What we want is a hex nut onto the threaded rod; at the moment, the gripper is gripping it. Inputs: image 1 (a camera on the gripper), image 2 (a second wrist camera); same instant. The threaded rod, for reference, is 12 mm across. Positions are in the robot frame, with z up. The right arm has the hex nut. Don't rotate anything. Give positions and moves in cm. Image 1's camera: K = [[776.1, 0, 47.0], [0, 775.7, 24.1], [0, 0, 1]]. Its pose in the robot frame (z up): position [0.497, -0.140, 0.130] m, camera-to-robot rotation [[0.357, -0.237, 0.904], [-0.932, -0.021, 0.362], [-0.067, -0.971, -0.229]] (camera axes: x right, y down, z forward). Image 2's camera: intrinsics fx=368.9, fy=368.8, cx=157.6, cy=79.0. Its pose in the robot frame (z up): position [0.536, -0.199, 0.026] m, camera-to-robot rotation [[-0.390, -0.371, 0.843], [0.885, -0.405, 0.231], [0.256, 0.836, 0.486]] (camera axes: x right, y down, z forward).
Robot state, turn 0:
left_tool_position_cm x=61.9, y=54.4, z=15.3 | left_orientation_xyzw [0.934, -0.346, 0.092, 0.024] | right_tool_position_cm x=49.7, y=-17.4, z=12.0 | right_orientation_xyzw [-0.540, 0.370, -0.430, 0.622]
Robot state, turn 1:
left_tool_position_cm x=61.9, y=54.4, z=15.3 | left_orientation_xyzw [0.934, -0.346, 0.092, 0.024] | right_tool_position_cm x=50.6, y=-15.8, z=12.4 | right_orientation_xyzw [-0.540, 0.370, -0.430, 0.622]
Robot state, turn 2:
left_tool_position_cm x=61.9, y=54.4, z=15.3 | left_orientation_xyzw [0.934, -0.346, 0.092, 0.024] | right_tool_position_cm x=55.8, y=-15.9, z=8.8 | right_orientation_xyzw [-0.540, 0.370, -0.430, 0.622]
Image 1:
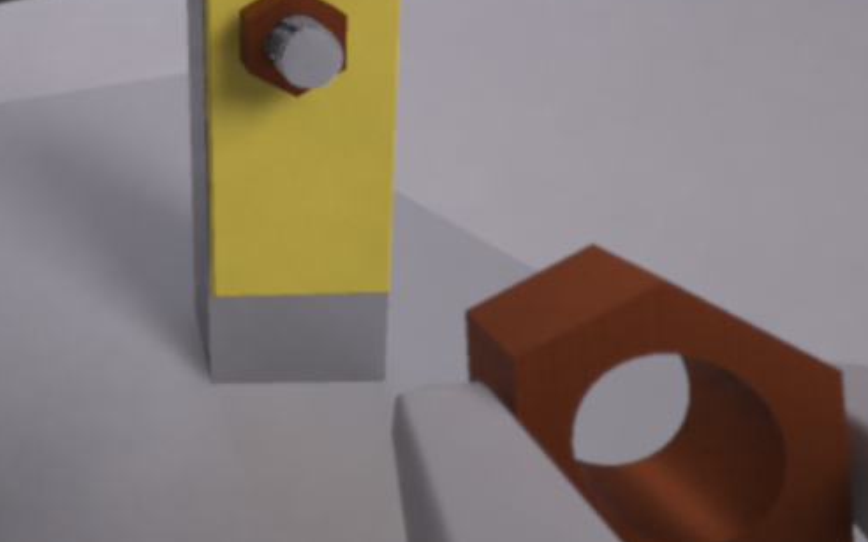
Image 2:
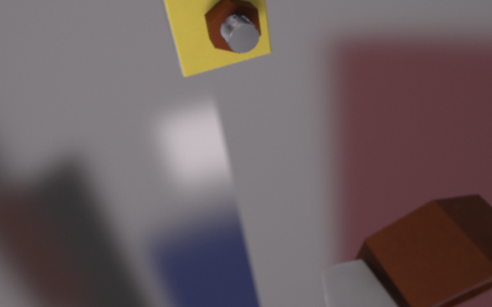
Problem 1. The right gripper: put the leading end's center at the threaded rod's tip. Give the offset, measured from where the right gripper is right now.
x=8.2, y=2.5, z=0.2

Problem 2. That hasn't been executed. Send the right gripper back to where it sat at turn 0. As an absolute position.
x=49.7, y=-17.4, z=12.0

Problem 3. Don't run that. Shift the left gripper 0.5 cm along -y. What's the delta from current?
x=0.0, y=-0.5, z=0.0
